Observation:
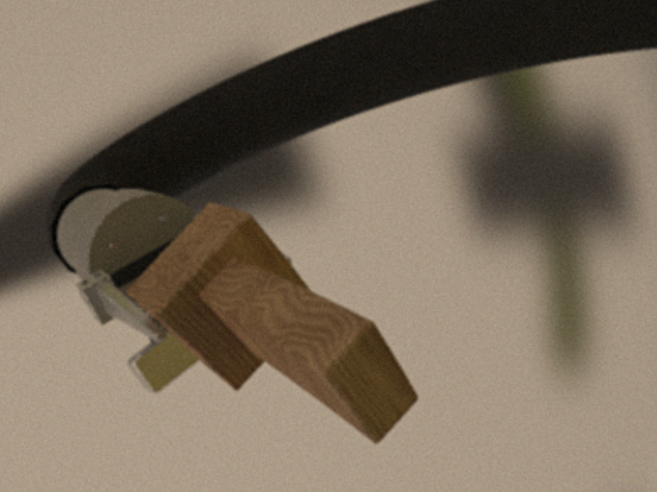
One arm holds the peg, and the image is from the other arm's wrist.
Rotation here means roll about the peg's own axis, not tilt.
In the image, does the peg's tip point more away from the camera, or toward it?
Toward

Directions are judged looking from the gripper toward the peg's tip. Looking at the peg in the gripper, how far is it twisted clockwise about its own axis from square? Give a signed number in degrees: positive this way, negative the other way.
+19
